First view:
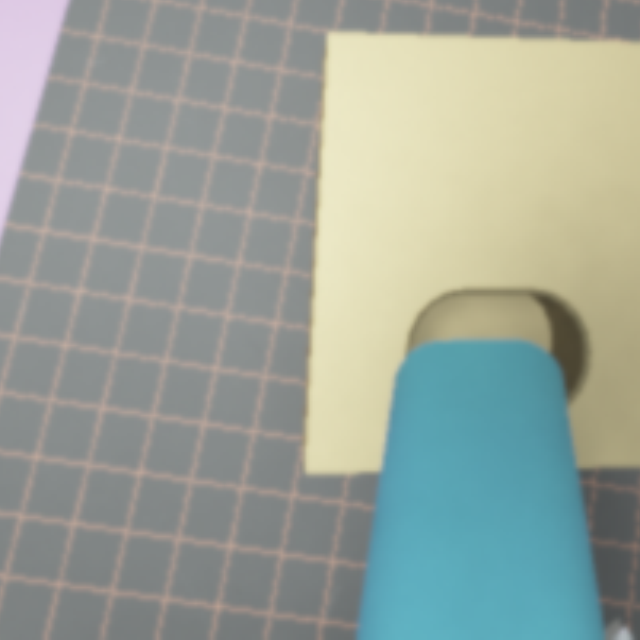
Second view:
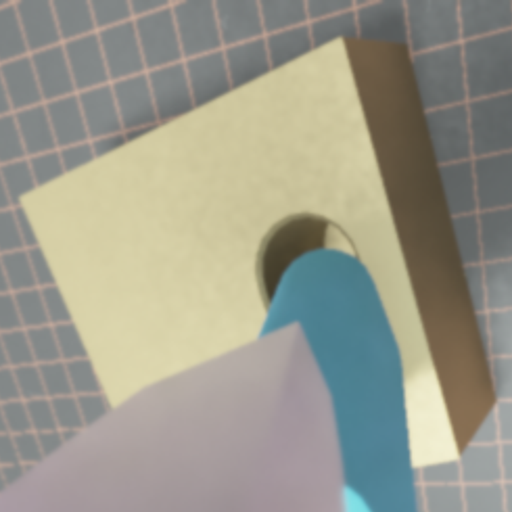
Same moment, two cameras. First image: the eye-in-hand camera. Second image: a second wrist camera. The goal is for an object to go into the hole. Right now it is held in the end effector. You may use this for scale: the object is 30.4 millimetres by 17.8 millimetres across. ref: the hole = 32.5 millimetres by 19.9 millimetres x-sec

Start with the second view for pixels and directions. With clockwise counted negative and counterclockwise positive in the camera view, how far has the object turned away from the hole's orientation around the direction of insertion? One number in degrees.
+3°
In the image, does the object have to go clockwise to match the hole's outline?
Yes.
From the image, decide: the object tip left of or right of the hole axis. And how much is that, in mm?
6.8 mm right
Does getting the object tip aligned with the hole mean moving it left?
yes
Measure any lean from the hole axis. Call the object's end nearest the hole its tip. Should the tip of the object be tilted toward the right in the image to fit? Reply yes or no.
yes
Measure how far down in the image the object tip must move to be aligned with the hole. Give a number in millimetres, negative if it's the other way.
-2.4
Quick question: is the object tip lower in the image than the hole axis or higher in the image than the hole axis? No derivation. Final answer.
lower
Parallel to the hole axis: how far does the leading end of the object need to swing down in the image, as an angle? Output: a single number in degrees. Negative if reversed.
+1
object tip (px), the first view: (478, 390)
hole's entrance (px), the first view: (499, 353)
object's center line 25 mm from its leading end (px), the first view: (478, 464)
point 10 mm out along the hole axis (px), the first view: (508, 358)
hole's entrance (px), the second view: (318, 309)
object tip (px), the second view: (340, 334)
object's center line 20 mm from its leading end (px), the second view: (336, 369)
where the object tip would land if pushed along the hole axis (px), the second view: (351, 326)
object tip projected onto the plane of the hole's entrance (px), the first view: (473, 387)
